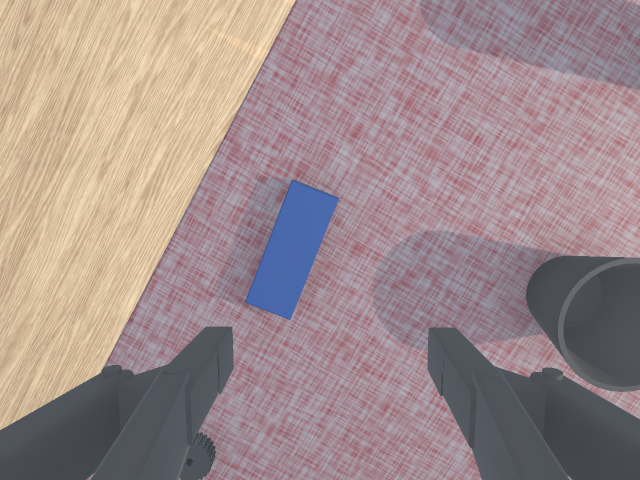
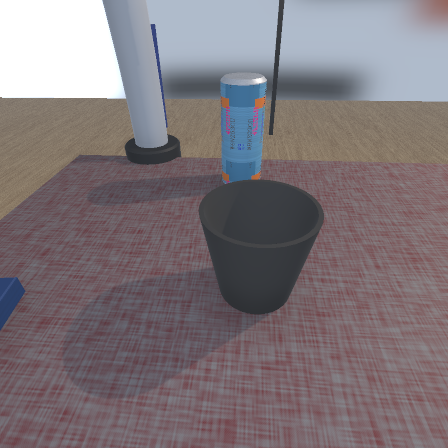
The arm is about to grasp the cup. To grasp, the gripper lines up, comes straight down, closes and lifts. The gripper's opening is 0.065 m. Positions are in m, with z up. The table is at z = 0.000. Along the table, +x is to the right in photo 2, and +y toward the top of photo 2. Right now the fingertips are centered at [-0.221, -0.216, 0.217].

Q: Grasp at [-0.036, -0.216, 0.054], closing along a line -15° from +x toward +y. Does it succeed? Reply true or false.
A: false
